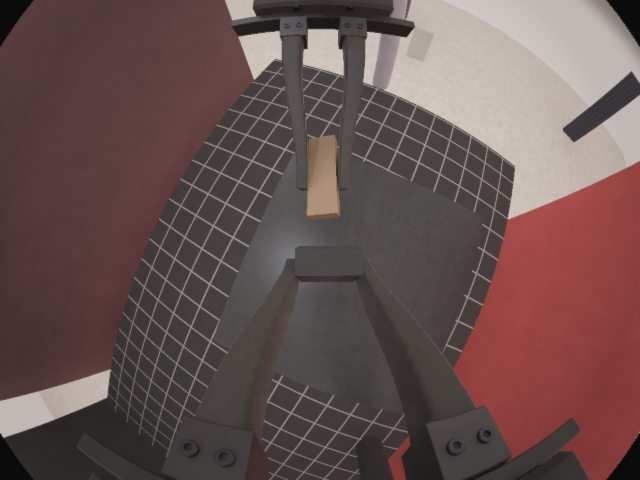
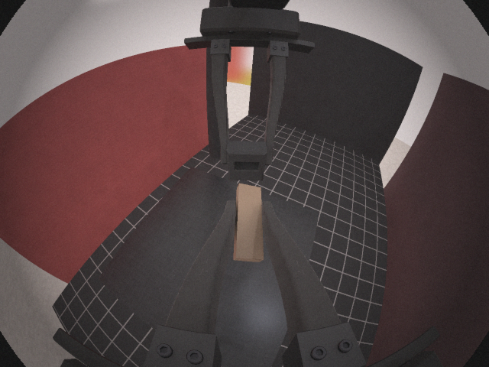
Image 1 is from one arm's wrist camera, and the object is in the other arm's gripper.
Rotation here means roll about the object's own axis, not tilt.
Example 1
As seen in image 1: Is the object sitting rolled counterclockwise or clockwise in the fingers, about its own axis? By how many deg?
15° counterclockwise

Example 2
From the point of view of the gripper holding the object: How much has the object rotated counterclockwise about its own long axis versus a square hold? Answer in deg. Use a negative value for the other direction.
-15

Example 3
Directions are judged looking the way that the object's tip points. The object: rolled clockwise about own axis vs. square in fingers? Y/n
yes

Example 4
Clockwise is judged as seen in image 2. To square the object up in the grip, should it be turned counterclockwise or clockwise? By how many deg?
15° counterclockwise
